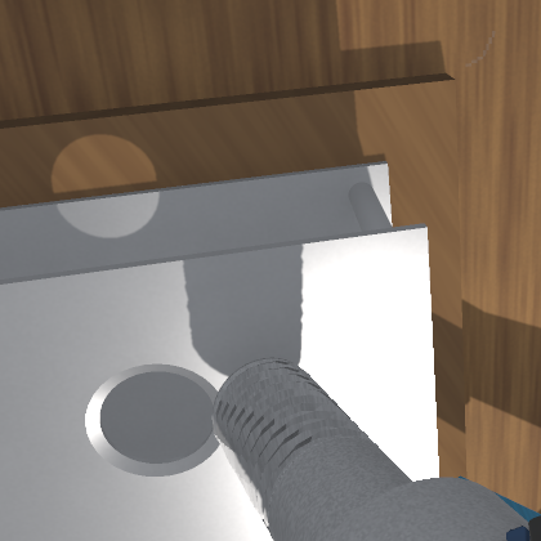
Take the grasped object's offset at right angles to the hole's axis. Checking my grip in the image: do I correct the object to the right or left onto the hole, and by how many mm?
Left, 15.4 mm

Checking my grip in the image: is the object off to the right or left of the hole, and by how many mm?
Right, 15.4 mm

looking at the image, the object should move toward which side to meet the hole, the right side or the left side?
the left side

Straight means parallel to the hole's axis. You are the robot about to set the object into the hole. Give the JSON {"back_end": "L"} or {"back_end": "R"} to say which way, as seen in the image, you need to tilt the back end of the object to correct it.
{"back_end": "L"}

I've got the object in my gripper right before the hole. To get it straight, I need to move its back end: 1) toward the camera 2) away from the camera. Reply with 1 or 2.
2

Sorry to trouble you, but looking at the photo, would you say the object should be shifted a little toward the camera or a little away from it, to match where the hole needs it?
away

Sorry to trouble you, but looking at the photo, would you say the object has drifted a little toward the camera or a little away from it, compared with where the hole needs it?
toward

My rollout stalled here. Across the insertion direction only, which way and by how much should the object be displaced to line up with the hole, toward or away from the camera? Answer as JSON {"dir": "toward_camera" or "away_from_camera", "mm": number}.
{"dir": "away_from_camera", "mm": 8.1}
